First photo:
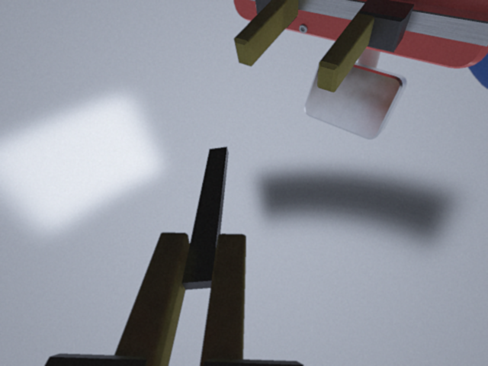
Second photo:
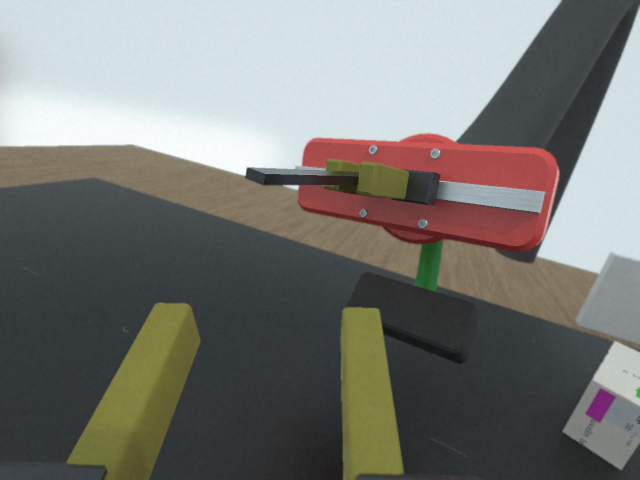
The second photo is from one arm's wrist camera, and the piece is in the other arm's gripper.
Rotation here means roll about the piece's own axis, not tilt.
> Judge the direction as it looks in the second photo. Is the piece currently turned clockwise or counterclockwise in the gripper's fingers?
Clockwise
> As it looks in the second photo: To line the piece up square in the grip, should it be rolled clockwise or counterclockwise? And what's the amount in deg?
Counterclockwise, 9 degrees
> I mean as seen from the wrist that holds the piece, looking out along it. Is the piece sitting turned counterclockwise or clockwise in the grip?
Counterclockwise
